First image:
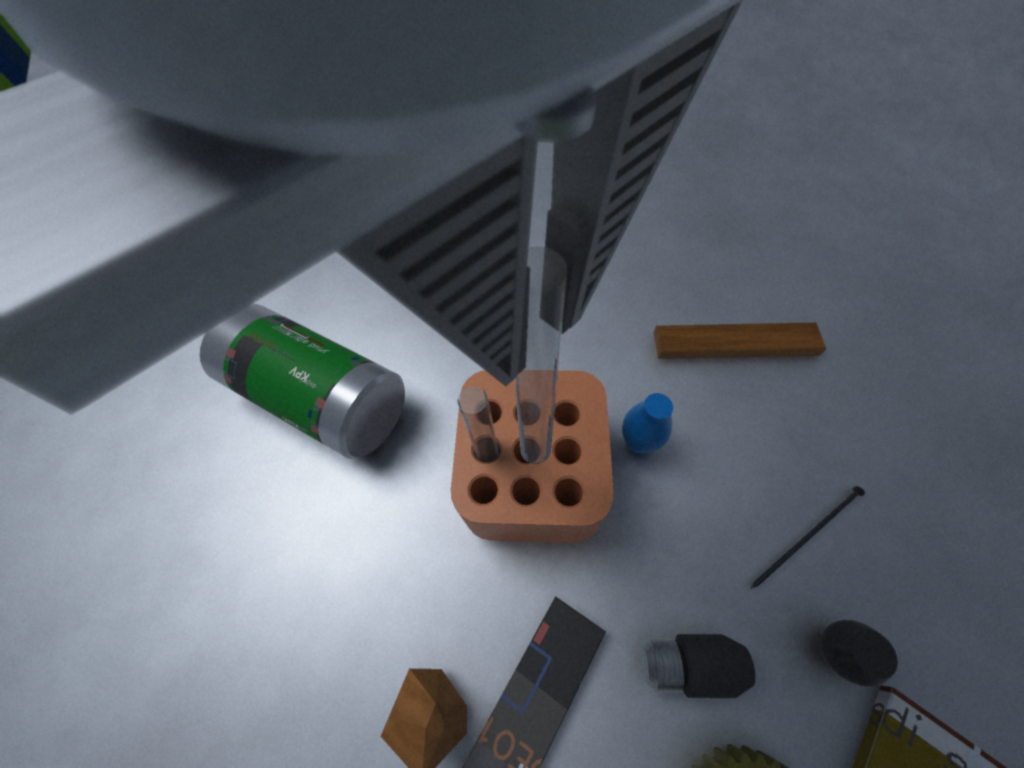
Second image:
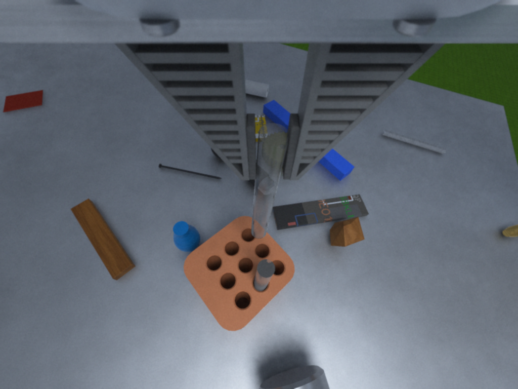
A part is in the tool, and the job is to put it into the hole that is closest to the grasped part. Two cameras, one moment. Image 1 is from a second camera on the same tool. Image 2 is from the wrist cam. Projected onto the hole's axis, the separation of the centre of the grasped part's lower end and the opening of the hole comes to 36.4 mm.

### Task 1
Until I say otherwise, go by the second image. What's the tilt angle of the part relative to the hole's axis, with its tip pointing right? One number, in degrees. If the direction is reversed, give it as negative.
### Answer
0
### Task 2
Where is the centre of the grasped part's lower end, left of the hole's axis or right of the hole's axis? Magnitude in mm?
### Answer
left, 4.7 mm
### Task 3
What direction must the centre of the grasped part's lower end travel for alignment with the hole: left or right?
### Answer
right
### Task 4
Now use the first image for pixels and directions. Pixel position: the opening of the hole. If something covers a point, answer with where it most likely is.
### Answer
[526, 490]
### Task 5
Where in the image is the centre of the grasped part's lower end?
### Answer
[535, 450]
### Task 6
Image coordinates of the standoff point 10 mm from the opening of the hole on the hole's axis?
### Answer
[525, 483]
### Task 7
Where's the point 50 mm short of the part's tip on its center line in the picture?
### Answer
[535, 371]
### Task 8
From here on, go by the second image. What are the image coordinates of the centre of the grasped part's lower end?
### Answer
[258, 231]
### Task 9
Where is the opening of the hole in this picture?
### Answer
[262, 250]
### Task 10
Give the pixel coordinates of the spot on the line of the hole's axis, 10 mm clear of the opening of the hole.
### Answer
[263, 246]
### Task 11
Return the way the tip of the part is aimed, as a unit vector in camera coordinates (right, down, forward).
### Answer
[-0.06, 0.51, 0.86]
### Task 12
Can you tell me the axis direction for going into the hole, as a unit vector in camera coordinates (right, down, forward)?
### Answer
[-0.06, 0.51, 0.86]
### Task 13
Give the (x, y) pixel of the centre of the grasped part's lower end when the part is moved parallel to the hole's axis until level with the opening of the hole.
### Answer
[256, 249]
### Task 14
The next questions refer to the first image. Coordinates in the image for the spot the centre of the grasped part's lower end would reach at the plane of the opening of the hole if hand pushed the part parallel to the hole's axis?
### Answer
[535, 482]
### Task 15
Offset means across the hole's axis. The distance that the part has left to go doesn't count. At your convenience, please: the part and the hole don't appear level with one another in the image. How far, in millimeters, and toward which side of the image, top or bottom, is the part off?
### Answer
Toward the top, 3.0 mm
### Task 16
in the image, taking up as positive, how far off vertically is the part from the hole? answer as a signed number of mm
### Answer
+3.0 mm
